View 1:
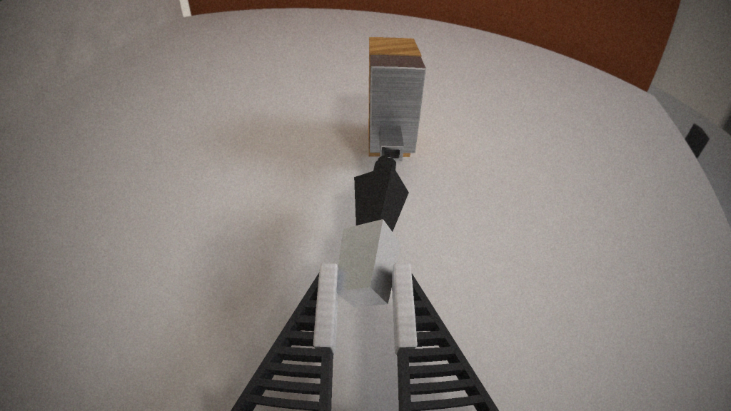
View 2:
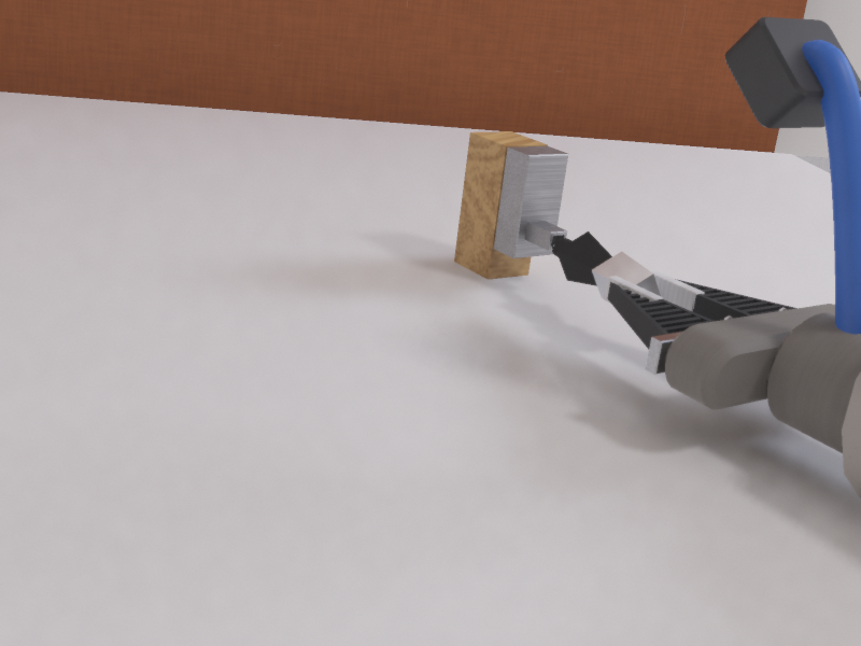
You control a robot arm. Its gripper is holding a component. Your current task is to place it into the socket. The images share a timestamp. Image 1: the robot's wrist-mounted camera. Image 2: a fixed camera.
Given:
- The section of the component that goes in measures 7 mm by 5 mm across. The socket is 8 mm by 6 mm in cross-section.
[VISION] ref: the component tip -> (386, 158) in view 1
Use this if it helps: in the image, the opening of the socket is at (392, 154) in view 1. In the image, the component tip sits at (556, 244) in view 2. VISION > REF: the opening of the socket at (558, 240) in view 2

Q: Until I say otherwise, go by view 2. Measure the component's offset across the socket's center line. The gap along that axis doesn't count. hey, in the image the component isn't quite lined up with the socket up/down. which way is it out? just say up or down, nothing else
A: down

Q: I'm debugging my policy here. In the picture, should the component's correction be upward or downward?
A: Upward

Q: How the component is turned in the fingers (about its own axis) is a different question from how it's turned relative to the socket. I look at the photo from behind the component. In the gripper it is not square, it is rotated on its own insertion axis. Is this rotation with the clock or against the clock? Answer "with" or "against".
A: against

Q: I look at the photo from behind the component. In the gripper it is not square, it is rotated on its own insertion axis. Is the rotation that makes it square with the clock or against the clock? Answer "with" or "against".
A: with

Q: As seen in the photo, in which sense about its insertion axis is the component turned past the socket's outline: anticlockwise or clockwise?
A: anticlockwise

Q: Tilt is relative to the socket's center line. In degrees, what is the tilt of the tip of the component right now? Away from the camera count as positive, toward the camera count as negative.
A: +9°

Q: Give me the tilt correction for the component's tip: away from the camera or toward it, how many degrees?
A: Toward the camera, 9°

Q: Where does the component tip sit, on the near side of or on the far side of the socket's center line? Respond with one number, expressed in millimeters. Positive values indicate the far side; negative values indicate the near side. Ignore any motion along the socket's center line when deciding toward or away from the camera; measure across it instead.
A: -2
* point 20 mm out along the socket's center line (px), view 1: (394, 180)
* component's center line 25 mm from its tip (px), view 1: (380, 191)
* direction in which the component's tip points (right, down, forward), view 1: [0.16, -0.73, 0.67]
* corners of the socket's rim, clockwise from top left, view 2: (552, 235), (564, 234), (563, 245), (551, 246)
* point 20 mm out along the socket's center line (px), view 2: (583, 252)
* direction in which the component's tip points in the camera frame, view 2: [-0.43, -0.35, 0.84]
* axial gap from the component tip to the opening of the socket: 3 mm
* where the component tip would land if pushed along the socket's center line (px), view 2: (553, 242)
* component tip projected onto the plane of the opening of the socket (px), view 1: (386, 155)
